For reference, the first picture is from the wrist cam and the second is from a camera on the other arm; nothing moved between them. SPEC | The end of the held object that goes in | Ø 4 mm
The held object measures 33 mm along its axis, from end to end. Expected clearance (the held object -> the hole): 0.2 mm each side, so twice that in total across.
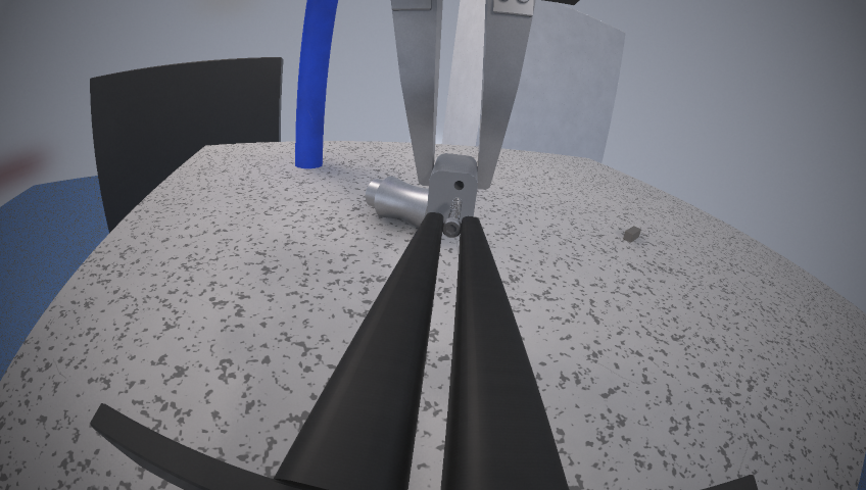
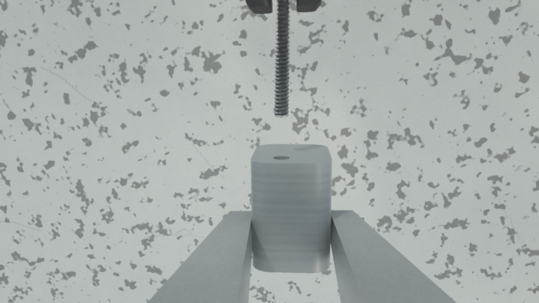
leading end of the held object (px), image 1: (457, 201)
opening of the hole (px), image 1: (459, 185)
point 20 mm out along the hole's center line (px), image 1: (456, 203)
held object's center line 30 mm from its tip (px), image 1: (452, 226)
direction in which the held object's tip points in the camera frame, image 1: [0.12, -0.39, 0.91]
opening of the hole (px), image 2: (281, 157)
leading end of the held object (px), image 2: (281, 115)
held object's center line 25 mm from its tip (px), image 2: (283, 16)
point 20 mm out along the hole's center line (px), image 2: (281, 80)
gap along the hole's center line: 10.6 mm
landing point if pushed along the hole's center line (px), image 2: (281, 155)
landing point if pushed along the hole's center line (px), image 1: (458, 192)
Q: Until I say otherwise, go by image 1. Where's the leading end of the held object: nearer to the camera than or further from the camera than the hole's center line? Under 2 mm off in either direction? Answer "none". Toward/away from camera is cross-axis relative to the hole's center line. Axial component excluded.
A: further
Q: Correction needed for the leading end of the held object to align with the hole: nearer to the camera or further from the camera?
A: nearer
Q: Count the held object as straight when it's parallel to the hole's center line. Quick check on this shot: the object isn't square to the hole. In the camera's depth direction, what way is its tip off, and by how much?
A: Away from the camera, 7°
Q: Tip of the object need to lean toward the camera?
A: Yes
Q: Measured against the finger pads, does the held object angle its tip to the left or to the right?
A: right
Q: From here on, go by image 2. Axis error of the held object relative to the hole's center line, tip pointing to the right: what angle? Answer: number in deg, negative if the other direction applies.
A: -1
